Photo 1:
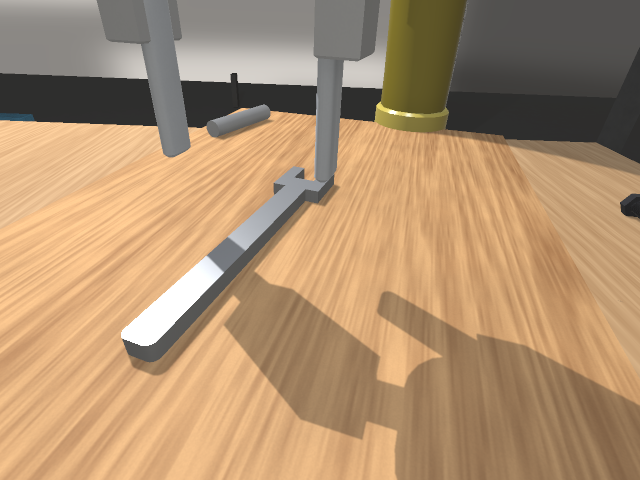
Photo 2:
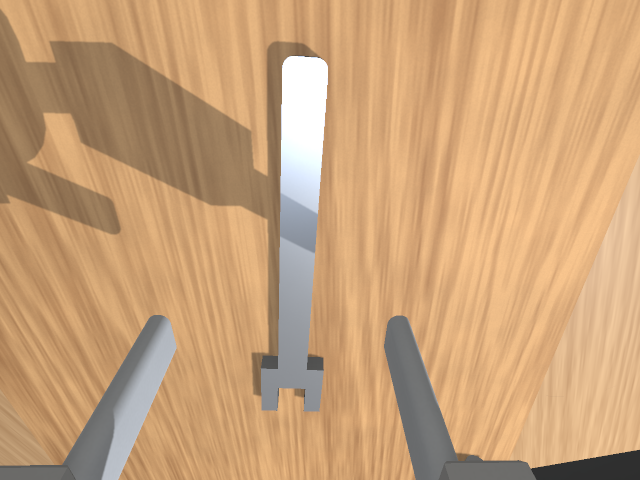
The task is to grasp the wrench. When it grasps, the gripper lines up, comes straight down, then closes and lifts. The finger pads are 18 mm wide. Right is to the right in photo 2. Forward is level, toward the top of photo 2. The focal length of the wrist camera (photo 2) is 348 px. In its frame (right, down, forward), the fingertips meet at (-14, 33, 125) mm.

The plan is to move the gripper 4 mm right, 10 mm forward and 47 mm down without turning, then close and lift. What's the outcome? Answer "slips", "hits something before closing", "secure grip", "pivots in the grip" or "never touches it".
secure grip

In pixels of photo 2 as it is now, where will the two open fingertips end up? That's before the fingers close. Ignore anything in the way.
(214, 242) and (377, 243)

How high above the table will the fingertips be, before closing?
5 mm

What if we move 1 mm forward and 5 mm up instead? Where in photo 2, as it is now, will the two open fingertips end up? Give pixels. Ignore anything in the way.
(170, 340) and (388, 340)

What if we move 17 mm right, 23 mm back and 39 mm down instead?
(247, 307) and (400, 308)

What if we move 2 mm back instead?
(176, 334) and (384, 334)

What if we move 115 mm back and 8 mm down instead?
(223, 479) and (362, 478)
